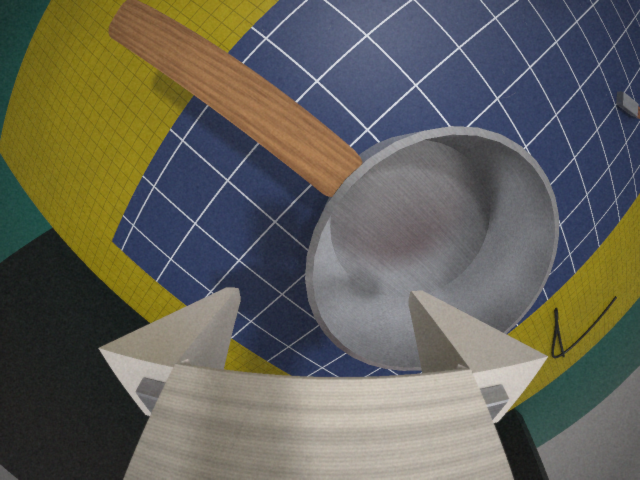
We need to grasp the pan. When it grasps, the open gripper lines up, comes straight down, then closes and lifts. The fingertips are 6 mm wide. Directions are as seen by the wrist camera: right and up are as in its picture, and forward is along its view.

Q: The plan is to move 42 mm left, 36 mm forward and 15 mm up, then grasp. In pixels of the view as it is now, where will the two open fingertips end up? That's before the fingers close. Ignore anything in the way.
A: (188, 251) and (310, 254)

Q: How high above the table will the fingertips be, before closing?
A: 49 mm

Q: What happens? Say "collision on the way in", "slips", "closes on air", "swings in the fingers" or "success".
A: collision on the way in

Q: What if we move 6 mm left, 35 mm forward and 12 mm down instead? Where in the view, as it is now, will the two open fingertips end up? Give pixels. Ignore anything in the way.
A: (248, 302) and (378, 305)

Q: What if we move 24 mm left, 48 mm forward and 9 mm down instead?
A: (224, 291) and (341, 295)
